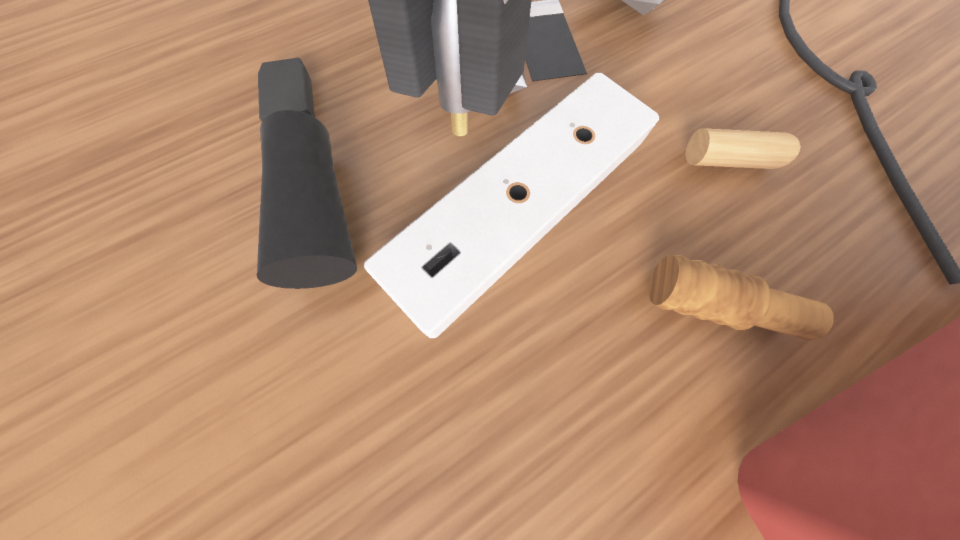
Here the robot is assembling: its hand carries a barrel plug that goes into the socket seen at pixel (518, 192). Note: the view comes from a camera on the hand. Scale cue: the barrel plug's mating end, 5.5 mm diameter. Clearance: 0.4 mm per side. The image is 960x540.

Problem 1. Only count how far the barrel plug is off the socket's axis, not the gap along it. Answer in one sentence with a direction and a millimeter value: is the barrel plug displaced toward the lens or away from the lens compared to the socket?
It is displaced 16 mm away from the lens.
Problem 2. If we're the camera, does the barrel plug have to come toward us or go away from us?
toward us
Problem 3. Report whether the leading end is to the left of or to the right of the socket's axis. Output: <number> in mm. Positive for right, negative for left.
-22
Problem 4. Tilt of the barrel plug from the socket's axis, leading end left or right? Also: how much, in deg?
Right, 2 deg
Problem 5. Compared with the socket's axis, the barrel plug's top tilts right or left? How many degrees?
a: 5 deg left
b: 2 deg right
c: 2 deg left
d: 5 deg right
c
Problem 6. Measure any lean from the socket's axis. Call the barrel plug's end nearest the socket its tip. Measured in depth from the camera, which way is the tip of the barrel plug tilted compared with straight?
Toward the camera
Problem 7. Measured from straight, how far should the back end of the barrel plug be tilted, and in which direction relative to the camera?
13°, toward the camera
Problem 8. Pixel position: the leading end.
[460, 133]
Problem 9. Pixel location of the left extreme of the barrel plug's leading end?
[454, 132]
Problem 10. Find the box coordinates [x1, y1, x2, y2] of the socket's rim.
[509, 185, 527, 200]
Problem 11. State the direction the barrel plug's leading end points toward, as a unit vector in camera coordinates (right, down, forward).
[-0.01, 0.51, 0.86]
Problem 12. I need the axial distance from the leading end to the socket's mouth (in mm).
8 mm
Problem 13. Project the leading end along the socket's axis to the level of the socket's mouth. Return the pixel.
[461, 149]
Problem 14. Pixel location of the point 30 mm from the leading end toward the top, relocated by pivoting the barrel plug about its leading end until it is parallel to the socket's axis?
[456, 46]
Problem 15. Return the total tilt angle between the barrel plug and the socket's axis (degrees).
13 deg
